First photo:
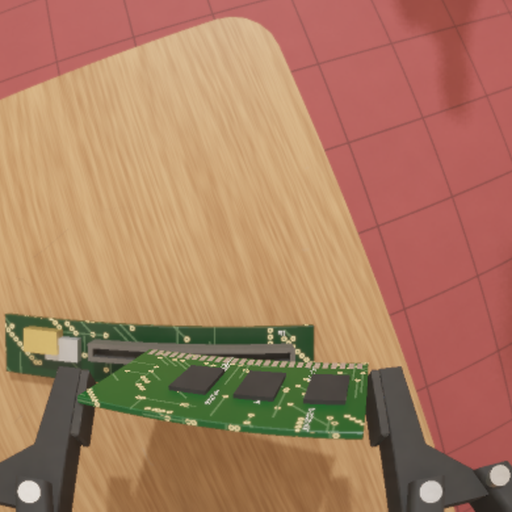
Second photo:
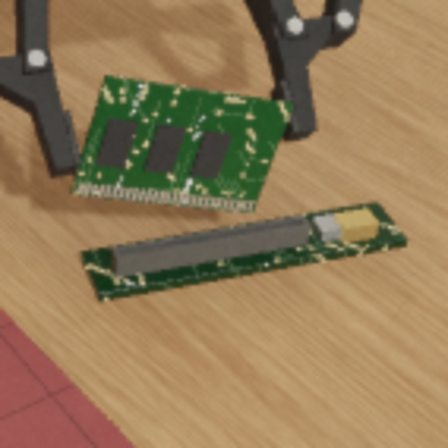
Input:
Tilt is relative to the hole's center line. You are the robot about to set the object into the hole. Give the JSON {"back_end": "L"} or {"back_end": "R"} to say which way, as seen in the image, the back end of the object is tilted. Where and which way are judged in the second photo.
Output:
{"back_end": "R"}

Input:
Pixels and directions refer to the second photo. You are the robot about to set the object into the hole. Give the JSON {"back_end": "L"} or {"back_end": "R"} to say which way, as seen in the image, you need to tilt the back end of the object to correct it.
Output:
{"back_end": "L"}

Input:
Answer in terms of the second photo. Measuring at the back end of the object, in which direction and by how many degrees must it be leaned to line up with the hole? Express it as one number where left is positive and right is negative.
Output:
+12.3°

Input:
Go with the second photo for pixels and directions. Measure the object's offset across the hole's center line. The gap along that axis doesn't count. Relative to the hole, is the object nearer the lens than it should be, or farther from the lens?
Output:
Nearer

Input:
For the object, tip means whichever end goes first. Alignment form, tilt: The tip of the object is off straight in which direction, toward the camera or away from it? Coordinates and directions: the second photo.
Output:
The tip is off straight by 14.3° toward the camera.

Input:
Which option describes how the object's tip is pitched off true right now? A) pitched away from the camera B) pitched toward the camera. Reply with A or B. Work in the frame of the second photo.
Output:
B

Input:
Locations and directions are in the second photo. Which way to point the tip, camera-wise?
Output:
Away from the camera.

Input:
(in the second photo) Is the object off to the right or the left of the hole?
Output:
It's off to the left.

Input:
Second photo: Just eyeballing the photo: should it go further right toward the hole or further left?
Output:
It should go further right.

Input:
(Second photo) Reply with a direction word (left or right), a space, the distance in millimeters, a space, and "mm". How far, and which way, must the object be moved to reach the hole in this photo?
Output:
right 14.5 mm
